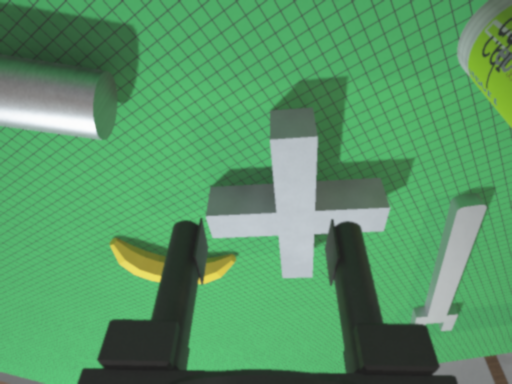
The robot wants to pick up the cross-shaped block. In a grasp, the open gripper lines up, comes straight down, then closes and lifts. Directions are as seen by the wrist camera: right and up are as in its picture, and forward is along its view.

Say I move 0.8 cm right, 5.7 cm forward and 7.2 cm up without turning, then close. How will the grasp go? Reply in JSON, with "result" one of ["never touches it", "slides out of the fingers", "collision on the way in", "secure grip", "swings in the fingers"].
{"result": "slides out of the fingers"}

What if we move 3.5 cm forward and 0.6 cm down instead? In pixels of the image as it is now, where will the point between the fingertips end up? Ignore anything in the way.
[264, 237]

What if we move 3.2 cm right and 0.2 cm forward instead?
[336, 233]

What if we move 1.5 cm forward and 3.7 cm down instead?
[265, 305]
